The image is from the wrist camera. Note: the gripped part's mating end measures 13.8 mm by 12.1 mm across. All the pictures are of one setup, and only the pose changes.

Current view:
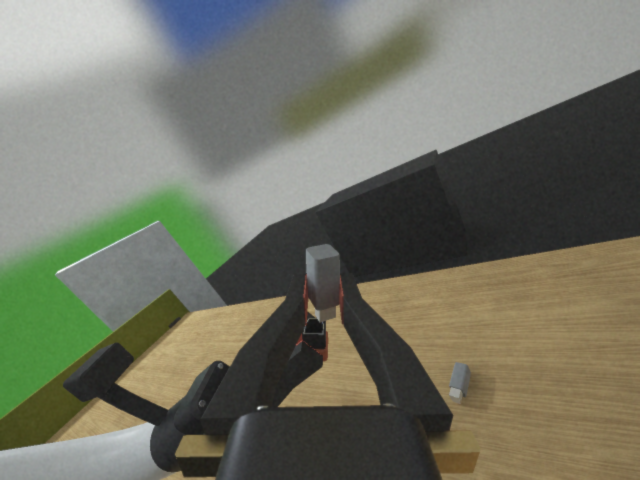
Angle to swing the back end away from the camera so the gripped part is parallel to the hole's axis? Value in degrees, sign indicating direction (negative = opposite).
0
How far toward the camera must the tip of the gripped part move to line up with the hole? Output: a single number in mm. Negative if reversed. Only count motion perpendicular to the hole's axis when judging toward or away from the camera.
0
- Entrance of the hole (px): (314, 326)
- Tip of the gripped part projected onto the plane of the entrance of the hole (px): (324, 325)

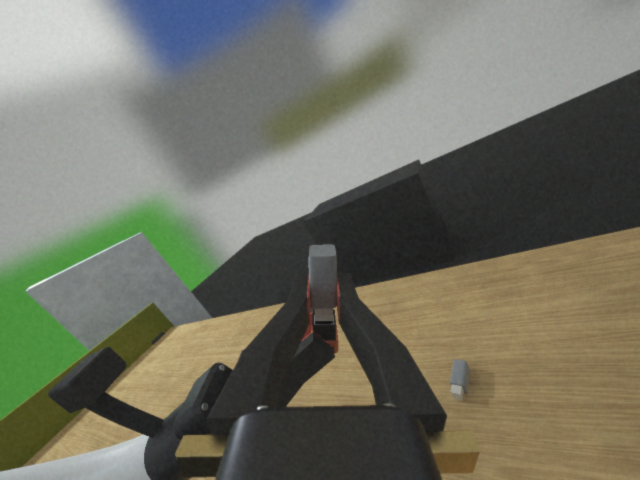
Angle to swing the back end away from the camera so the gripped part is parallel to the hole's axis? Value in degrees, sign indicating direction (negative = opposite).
0
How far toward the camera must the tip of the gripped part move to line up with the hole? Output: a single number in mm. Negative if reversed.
0
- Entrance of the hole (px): (323, 317)
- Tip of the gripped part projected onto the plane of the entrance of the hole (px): (323, 317)

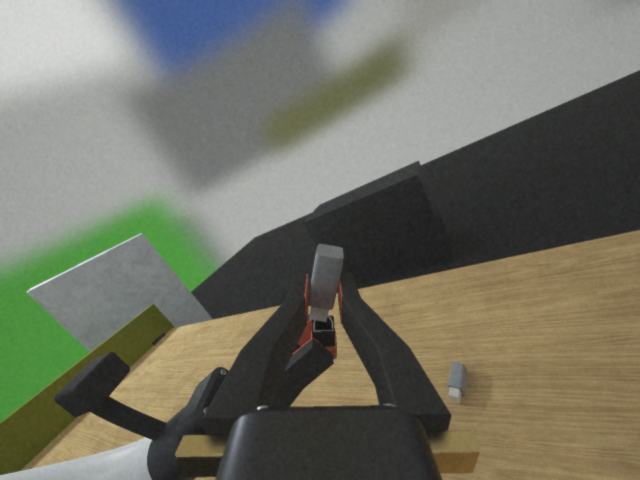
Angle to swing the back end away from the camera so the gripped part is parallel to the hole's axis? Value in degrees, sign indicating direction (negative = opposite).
0
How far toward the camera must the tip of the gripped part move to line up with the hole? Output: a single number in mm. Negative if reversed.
-2
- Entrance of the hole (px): (323, 323)
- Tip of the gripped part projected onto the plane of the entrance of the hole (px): (318, 325)

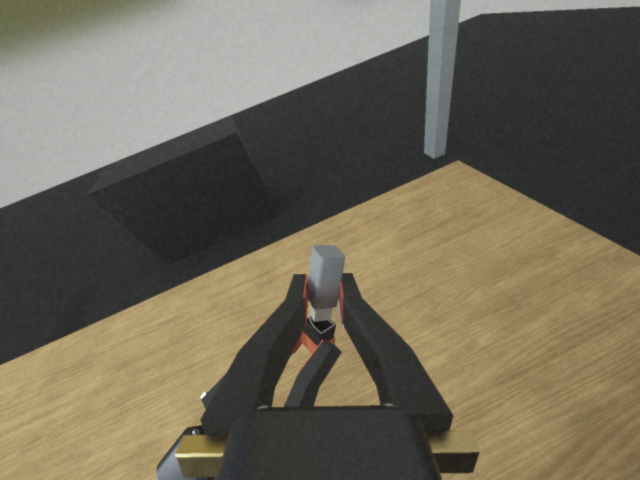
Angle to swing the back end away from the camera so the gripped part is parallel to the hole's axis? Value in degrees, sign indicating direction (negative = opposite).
-7
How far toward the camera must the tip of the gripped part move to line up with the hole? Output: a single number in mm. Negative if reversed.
-5
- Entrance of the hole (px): (320, 322)
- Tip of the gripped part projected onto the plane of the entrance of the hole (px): (317, 326)

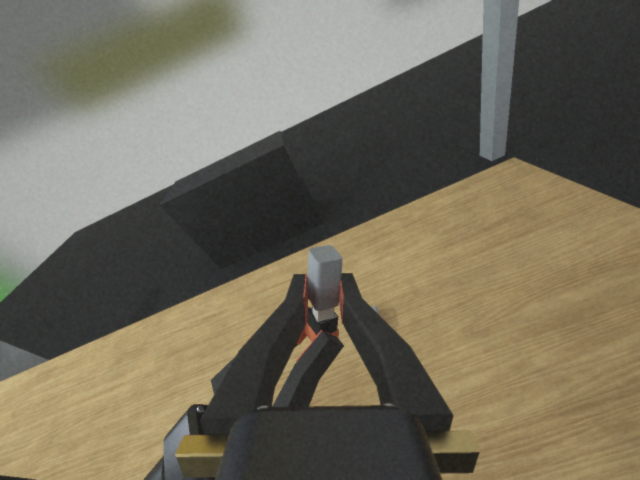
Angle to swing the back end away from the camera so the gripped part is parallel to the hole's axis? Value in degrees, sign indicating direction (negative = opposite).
0
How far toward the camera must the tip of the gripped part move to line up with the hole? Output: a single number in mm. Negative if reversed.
-2
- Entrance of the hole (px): (322, 312)
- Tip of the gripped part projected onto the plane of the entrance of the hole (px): (321, 314)

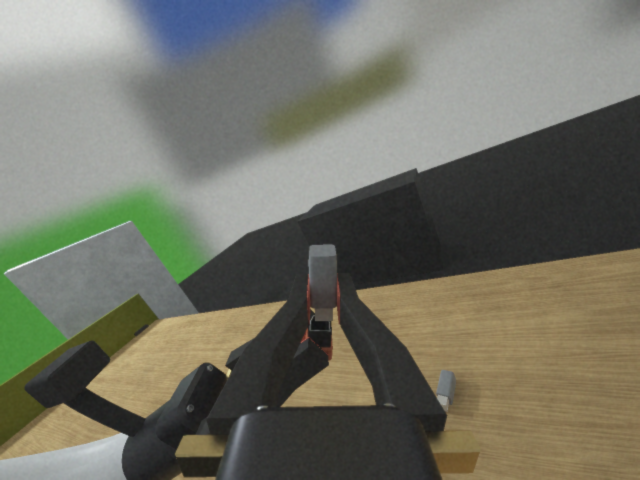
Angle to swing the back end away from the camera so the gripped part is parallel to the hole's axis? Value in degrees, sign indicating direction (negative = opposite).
0
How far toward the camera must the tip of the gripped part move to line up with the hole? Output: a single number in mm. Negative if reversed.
4
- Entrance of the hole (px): (319, 323)
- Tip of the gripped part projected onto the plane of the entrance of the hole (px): (323, 319)

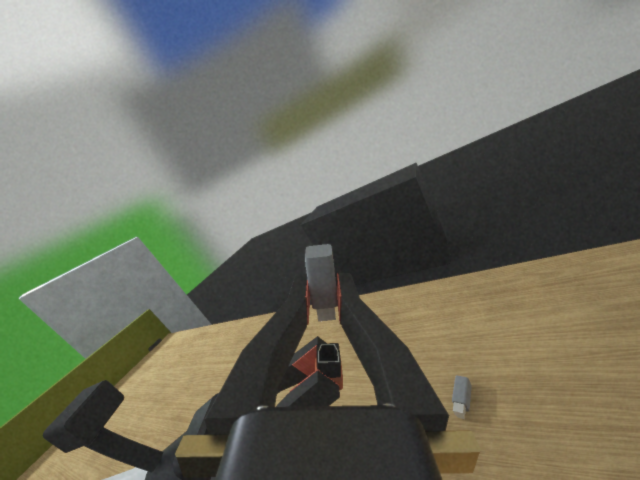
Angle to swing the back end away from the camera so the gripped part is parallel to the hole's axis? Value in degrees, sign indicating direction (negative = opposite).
1
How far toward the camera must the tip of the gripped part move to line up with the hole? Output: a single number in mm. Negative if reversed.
12
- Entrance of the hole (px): (328, 352)
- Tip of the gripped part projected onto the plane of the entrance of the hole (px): (327, 339)

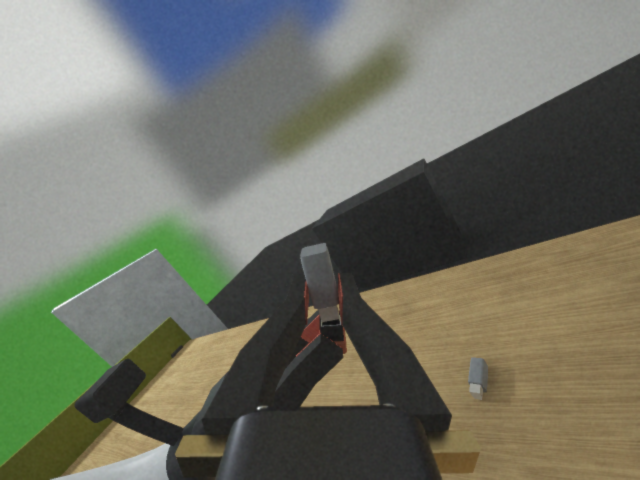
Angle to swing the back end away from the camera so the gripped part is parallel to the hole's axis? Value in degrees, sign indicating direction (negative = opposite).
-3
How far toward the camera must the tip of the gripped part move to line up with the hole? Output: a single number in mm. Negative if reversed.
-4
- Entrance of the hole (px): (330, 318)
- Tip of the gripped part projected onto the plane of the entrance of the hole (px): (331, 322)
